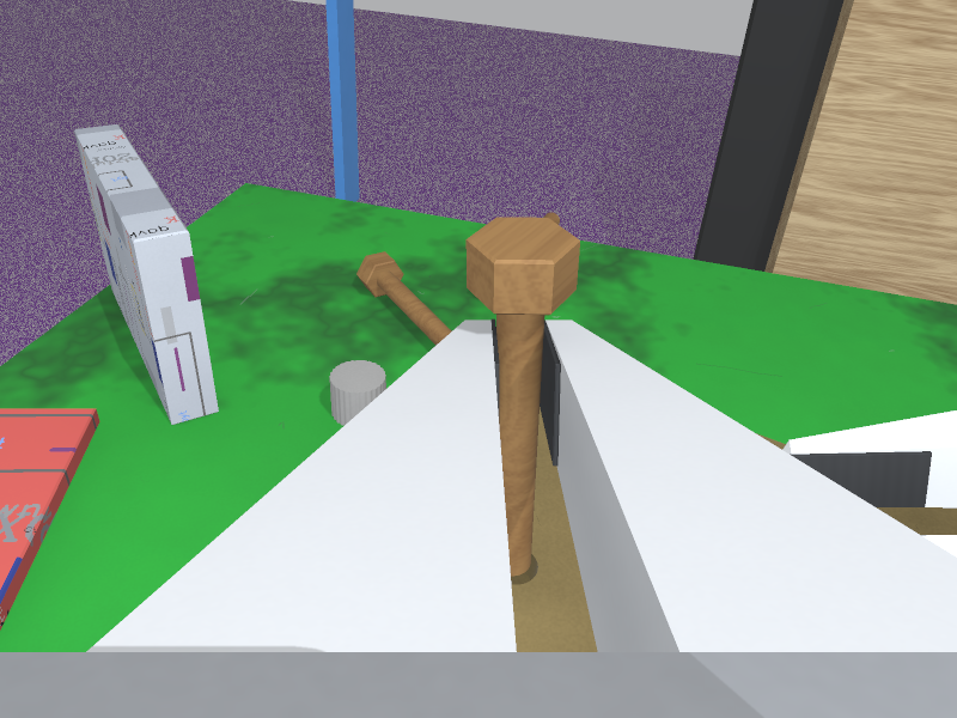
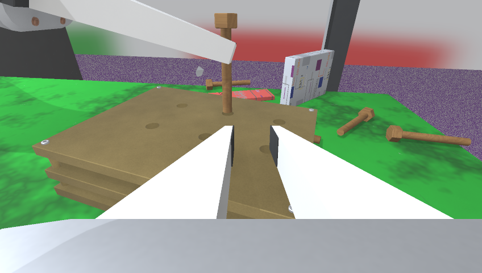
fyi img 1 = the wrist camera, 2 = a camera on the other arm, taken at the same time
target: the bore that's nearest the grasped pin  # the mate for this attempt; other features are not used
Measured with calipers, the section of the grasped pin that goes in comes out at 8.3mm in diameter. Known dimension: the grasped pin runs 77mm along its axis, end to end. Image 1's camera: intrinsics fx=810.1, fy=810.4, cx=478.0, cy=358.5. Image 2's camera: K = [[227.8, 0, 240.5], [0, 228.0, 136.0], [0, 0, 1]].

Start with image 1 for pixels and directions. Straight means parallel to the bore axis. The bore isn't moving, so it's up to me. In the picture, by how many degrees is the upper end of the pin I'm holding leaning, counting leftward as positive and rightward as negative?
3°
